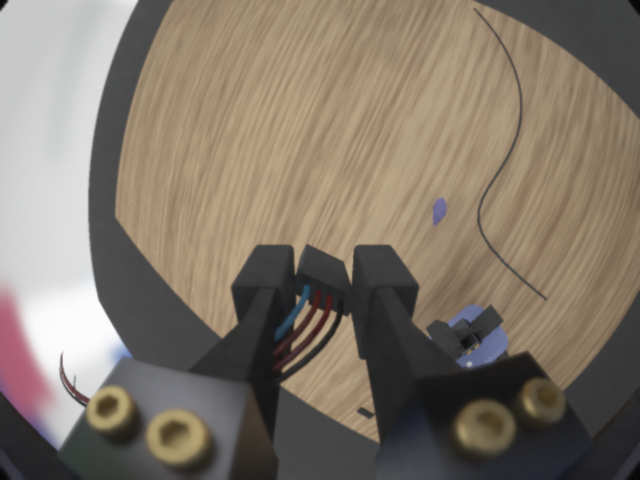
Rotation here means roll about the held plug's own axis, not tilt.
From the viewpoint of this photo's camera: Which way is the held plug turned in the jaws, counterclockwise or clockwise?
clockwise

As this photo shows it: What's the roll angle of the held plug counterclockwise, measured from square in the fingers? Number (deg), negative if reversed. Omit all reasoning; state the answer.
-26

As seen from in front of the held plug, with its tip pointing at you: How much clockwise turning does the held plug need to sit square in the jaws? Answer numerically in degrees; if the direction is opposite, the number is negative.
+26

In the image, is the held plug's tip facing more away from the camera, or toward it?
away
